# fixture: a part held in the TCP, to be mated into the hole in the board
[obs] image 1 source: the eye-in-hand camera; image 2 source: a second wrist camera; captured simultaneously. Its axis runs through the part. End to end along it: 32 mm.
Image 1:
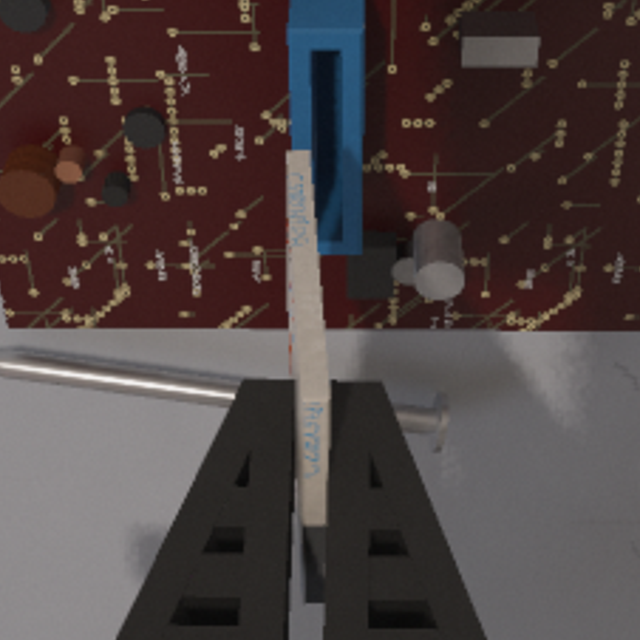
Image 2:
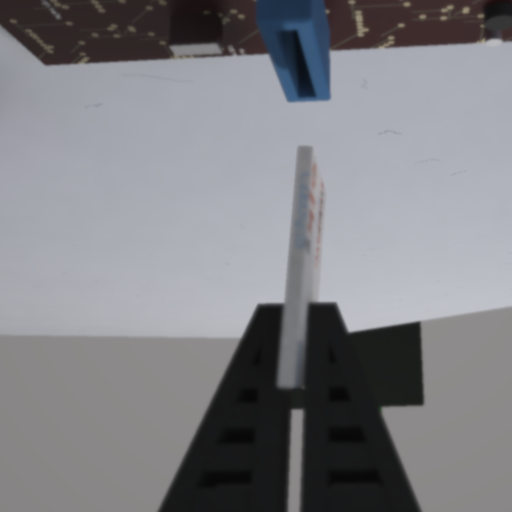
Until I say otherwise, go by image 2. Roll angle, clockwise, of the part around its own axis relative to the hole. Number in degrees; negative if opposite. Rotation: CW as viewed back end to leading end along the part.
1
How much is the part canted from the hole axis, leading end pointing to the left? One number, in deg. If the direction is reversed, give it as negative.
-5
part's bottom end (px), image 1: (298, 250)
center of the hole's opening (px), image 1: (327, 150)
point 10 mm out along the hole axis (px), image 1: (324, 206)
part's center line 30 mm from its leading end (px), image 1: (313, 489)
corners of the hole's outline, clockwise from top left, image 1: (310, 49), (341, 49), (342, 241), (313, 241)
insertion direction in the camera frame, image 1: [0.00, -0.59, 0.81]
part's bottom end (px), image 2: (313, 170)
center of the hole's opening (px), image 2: (297, 67)
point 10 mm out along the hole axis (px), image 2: (297, 126)
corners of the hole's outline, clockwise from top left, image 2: (274, 30), (297, 29), (316, 97), (298, 97)
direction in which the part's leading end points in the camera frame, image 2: [0.07, -0.97, 0.25]
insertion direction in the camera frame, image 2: [-0.01, -0.97, 0.25]
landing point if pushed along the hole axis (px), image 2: (312, 66)
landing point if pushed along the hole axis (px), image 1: (304, 151)
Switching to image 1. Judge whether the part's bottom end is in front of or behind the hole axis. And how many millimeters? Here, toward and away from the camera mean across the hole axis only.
behind, 0.2 mm
